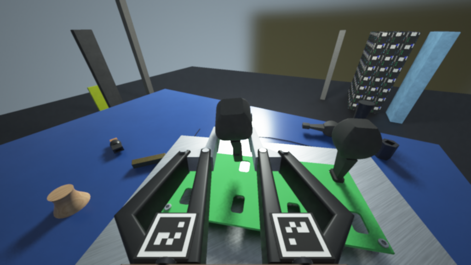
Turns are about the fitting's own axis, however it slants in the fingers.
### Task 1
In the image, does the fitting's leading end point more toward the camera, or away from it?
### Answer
away
